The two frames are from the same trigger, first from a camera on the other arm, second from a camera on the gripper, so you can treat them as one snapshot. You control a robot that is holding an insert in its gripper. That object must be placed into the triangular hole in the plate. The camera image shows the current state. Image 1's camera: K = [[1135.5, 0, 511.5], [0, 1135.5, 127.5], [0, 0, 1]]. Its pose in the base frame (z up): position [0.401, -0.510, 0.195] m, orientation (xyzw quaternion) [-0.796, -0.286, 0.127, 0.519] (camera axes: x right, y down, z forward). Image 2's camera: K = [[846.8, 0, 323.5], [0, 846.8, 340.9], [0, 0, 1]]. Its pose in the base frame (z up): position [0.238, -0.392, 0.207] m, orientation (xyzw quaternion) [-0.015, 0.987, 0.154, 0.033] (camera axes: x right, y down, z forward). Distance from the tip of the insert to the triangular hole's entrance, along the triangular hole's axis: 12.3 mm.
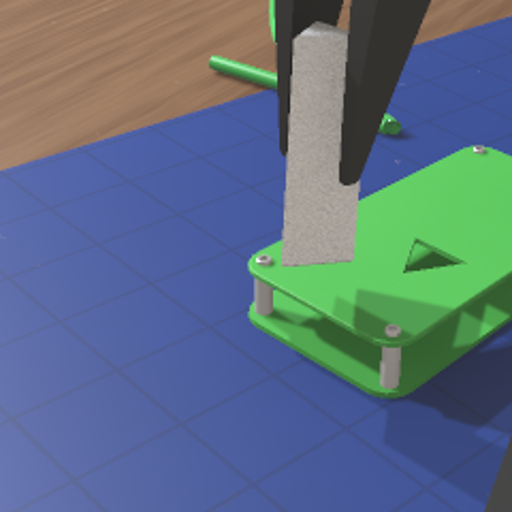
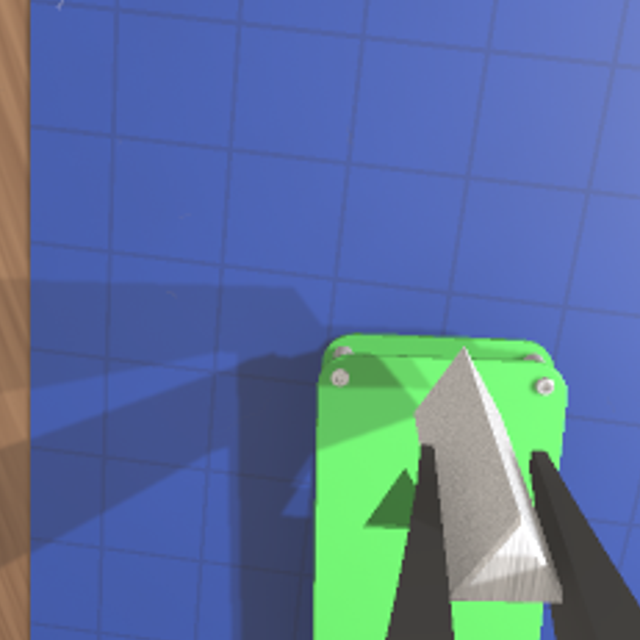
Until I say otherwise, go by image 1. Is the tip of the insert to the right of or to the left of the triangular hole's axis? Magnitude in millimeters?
left, 32.0 mm
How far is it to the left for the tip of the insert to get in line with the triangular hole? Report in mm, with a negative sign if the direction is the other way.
-32.0
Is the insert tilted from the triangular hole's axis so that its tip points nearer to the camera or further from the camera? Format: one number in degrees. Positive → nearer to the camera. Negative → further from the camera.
7
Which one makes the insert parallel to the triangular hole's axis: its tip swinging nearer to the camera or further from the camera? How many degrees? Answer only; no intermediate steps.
further, 7 degrees
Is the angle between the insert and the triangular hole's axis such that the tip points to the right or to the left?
left
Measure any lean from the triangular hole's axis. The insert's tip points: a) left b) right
a
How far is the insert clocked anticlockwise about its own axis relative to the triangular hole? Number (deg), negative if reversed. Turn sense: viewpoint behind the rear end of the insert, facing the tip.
0
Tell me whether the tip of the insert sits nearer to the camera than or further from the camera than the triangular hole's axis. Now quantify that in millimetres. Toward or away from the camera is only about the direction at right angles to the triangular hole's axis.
nearer, 21.0 mm
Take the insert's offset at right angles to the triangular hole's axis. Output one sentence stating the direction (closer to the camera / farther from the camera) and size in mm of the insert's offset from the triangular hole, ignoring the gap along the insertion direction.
The insert is 21.0 mm closer to the camera.
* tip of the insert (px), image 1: [312, 256]
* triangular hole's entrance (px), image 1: [428, 257]
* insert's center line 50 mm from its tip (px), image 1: [323, 75]
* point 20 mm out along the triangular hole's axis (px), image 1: [433, 197]
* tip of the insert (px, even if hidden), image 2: [459, 390]
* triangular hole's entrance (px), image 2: [402, 509]
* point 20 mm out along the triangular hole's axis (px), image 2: [404, 552]
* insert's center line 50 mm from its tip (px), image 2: [499, 530]
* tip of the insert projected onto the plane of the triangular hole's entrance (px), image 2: [454, 371]
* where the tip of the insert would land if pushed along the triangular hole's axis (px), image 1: [311, 295]
